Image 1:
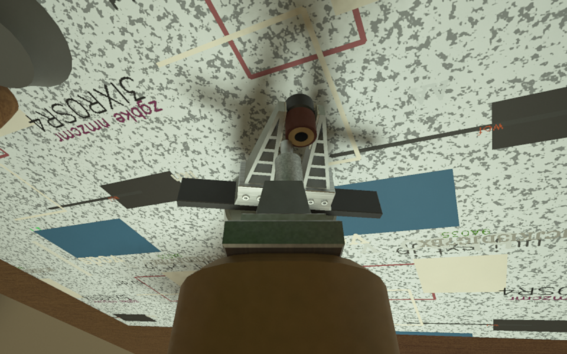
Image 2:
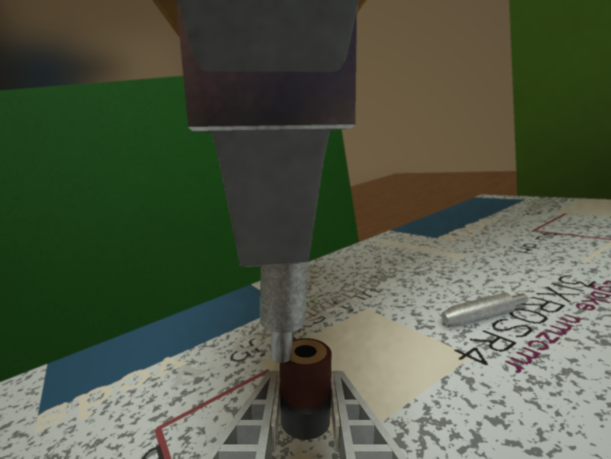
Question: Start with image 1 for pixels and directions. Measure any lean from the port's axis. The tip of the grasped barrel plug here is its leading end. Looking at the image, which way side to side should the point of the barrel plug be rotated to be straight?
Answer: Right

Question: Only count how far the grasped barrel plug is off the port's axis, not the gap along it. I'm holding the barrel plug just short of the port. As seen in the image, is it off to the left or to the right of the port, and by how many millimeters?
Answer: To the left, 6.9 mm

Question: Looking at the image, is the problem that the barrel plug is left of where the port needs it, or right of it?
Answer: It's left of it.

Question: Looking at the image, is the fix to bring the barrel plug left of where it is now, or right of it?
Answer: The fix is to bring it right.

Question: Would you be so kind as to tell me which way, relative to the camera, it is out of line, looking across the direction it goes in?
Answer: Away from the camera

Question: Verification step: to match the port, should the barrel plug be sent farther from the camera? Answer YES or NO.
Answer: NO
